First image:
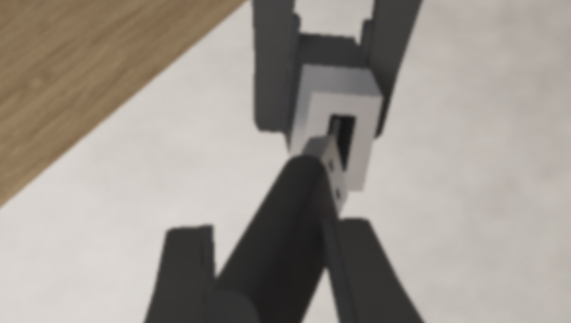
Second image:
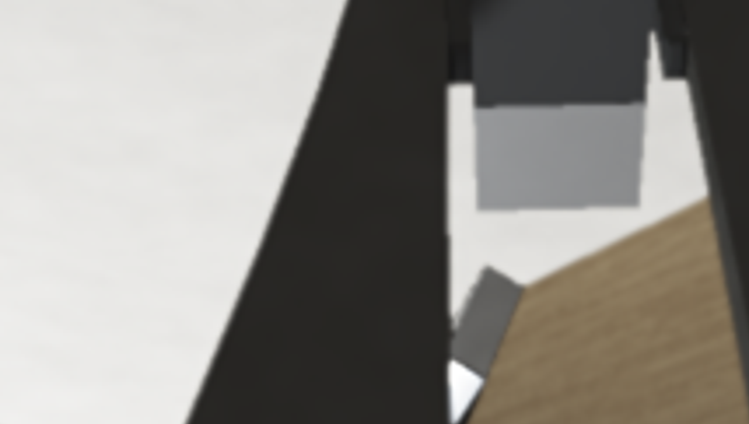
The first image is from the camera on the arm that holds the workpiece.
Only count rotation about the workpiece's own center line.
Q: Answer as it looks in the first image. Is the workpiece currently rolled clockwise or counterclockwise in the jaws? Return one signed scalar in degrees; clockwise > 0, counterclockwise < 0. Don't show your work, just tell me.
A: -13
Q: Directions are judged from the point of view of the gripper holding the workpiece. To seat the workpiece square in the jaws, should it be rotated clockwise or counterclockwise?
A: clockwise
